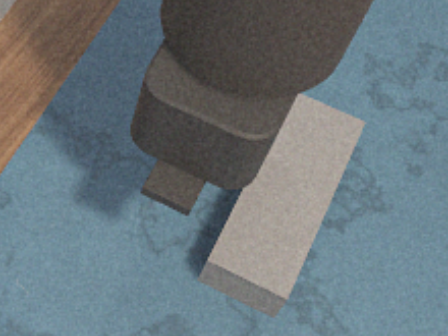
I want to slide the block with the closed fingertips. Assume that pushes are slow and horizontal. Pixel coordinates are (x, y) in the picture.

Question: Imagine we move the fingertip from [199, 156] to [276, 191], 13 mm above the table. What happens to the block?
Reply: It slides along with almost no turn.
